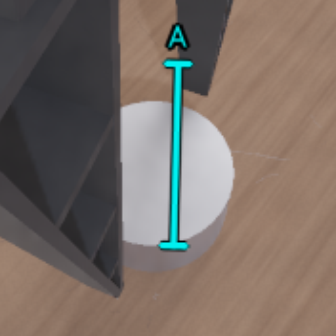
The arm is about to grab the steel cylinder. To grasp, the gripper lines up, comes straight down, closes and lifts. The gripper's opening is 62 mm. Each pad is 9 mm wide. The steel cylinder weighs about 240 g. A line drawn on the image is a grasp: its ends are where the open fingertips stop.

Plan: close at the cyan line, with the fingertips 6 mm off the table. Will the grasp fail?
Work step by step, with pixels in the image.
Open fingertips: (173, 245) and (178, 63)
Way in: a finger hits the steel cylinder at (157, 236).
Answer: Yes
